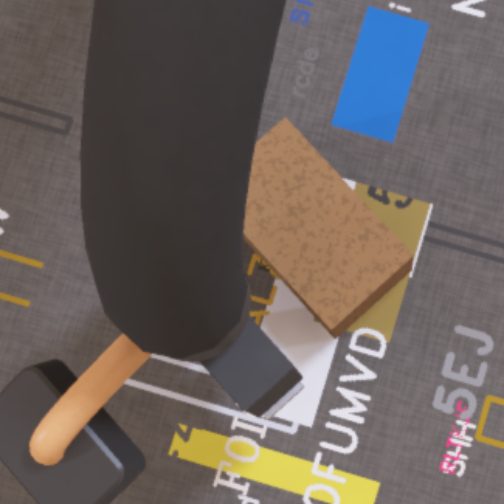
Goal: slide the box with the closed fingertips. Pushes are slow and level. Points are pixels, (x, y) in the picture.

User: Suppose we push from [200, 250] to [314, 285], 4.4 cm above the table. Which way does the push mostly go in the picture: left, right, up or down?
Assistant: right

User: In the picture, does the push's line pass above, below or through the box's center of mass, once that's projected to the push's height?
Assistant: Below it

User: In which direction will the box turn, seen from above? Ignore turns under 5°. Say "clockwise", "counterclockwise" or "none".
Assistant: counterclockwise
